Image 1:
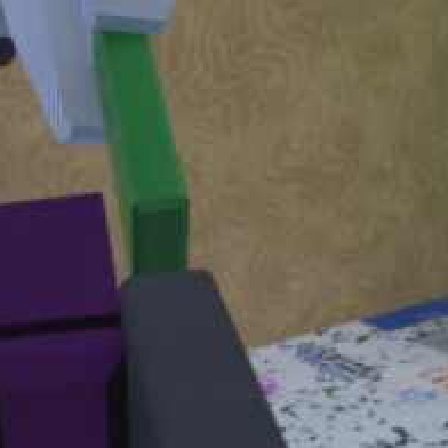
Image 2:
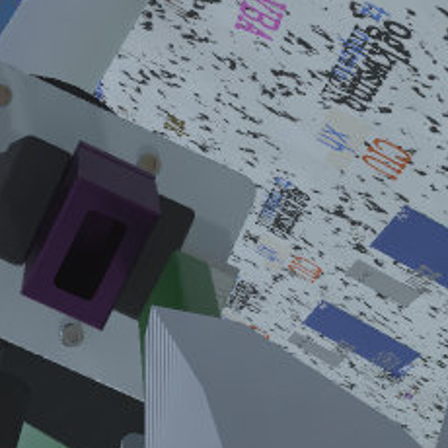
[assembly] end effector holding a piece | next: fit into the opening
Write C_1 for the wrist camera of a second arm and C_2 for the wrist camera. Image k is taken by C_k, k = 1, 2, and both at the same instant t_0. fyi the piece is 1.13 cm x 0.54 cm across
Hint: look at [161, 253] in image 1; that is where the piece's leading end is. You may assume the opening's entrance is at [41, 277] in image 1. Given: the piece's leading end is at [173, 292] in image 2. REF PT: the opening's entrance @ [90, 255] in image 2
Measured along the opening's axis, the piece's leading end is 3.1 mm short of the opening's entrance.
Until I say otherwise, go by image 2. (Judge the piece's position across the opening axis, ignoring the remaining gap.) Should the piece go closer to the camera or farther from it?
Closer
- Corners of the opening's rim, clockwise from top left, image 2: [89, 207], [129, 225], [91, 302], [51, 284]
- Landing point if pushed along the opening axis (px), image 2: [172, 285]
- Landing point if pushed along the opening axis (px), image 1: [165, 272]
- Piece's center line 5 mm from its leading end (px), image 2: [175, 305]

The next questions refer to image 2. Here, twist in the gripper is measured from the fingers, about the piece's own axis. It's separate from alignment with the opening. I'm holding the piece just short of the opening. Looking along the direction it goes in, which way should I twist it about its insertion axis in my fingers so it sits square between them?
Counterclockwise
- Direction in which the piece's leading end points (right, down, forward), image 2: [0.01, -0.26, 0.97]
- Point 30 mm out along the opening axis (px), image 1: [28, 120]
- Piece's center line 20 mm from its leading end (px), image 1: [139, 146]

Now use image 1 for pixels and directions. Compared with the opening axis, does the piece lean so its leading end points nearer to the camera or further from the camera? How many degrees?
0°
